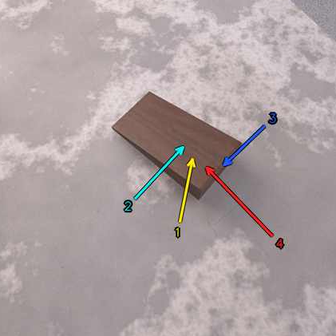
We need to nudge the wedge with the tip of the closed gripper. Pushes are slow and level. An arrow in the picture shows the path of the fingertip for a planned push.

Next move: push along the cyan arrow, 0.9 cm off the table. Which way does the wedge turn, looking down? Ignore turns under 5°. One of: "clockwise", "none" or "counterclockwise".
none
